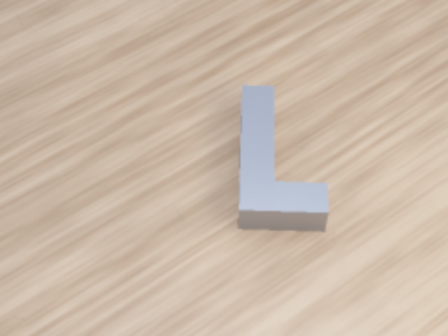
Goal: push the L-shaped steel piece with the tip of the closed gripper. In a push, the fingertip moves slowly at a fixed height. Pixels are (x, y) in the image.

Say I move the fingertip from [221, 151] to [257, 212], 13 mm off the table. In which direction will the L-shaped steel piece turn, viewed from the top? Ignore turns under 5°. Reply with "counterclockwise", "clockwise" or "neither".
counterclockwise
